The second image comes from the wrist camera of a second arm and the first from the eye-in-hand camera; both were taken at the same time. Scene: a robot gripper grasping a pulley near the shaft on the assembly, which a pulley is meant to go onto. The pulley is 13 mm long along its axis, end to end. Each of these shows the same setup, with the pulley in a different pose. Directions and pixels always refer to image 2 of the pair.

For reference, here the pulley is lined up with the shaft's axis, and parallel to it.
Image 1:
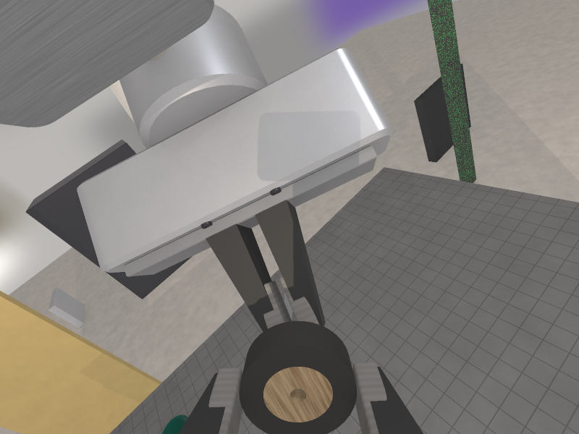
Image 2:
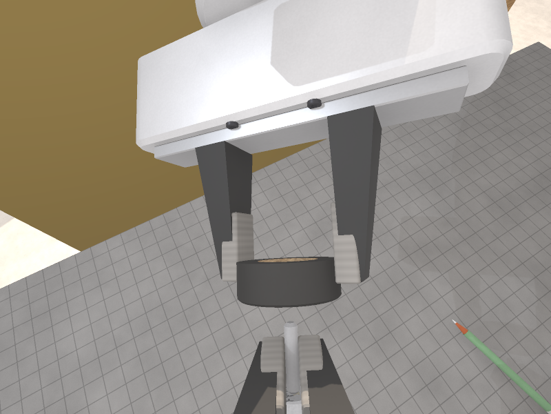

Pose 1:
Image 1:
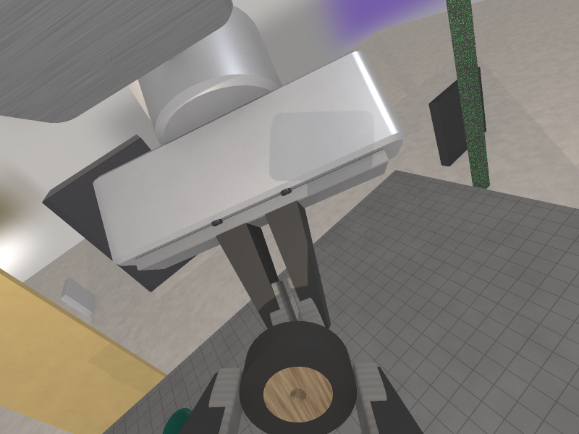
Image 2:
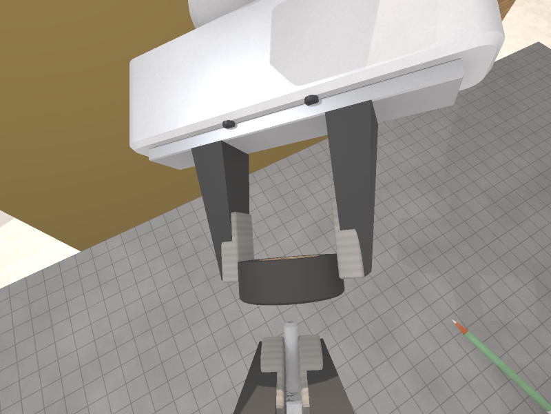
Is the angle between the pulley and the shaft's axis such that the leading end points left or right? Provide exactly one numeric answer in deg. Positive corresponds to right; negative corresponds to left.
+2.0
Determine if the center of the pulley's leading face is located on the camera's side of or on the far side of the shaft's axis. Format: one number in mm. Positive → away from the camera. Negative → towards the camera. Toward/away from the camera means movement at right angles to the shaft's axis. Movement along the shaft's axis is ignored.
-1.3
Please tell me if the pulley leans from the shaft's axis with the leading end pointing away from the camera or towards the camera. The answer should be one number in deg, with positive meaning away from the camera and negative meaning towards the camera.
-0.9
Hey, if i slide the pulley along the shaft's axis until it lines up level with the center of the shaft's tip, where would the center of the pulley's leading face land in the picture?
(293, 322)
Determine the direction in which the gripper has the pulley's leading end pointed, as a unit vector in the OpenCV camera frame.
[0.08, 0.99, -0.14]
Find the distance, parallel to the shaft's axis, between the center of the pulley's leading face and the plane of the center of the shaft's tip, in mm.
9.8 mm

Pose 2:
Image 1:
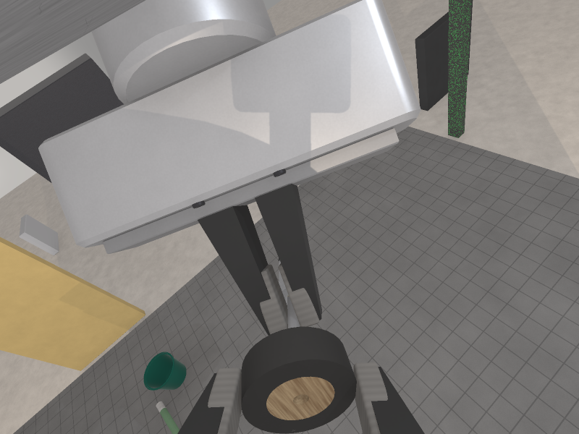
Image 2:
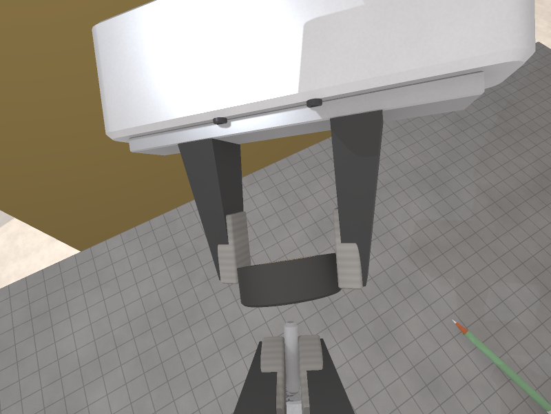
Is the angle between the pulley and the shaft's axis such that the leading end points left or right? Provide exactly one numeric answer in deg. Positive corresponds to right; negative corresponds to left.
+6.2
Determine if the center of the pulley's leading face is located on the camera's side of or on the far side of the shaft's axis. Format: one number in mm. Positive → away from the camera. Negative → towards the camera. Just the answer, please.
+1.7
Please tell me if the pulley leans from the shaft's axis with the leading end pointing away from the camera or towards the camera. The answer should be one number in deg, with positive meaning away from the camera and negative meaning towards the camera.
-2.6
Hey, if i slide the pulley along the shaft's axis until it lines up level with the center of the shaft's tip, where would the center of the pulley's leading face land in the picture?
(293, 320)
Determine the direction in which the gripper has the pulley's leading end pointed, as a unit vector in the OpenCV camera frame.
[0.15, 0.97, -0.17]
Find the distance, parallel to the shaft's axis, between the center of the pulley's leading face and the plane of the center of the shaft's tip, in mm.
8.8 mm

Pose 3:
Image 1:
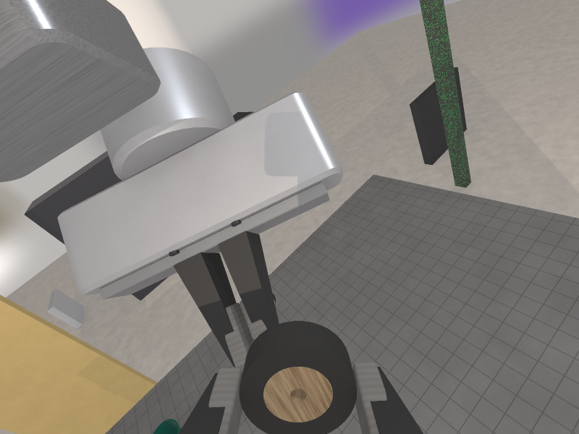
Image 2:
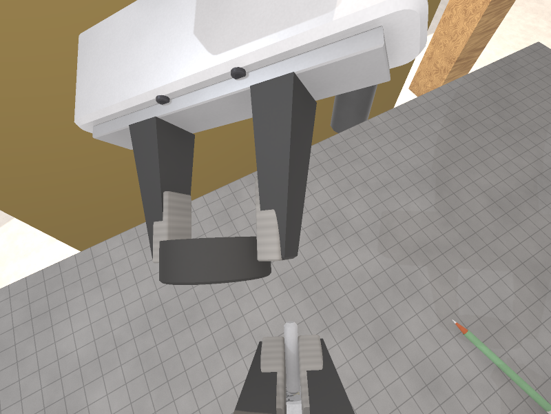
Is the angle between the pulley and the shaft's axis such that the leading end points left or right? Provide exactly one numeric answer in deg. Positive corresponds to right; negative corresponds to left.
+0.2
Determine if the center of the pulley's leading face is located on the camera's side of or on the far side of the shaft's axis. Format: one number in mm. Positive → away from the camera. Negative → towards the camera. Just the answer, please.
-3.1
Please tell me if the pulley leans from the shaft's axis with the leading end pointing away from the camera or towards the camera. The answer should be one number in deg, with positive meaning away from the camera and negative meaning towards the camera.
-0.1
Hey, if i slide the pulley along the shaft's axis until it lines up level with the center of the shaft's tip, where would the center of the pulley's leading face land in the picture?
(218, 329)
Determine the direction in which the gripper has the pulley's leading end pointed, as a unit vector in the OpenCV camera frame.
[0.05, 0.99, -0.13]
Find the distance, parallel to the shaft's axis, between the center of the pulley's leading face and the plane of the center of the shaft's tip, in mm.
17.6 mm
